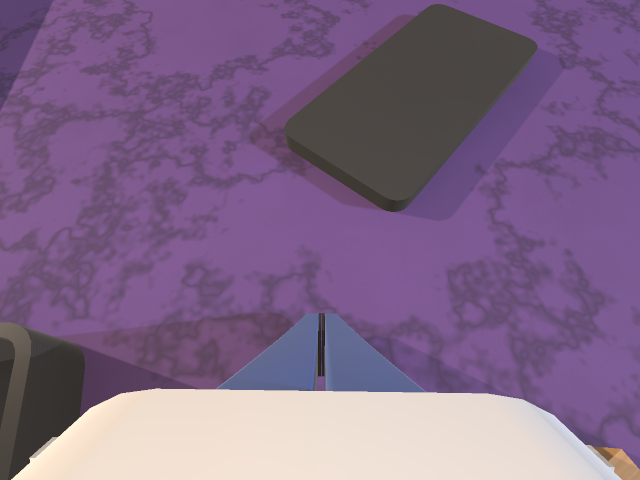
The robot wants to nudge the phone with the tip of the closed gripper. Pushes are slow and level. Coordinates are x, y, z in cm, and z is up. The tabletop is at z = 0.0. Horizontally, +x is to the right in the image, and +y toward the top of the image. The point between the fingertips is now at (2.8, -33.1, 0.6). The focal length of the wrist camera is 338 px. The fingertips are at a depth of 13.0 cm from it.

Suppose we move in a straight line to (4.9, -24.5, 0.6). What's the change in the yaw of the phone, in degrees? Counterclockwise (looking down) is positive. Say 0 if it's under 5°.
0
